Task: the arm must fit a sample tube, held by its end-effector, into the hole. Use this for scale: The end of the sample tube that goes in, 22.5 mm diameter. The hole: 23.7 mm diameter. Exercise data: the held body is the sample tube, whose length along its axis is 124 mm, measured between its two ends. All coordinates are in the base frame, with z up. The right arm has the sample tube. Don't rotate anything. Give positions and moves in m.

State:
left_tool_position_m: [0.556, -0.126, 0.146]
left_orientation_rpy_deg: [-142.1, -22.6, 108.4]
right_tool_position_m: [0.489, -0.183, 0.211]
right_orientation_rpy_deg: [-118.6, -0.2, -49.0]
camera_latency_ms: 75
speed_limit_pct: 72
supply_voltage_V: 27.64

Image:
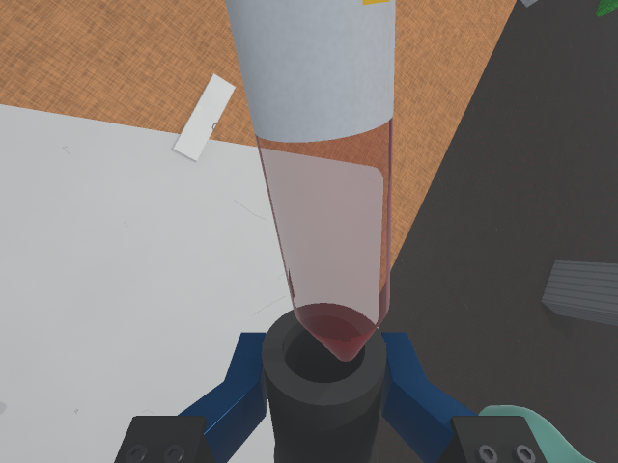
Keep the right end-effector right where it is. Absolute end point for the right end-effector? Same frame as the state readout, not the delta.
[0.489, -0.183, 0.211]
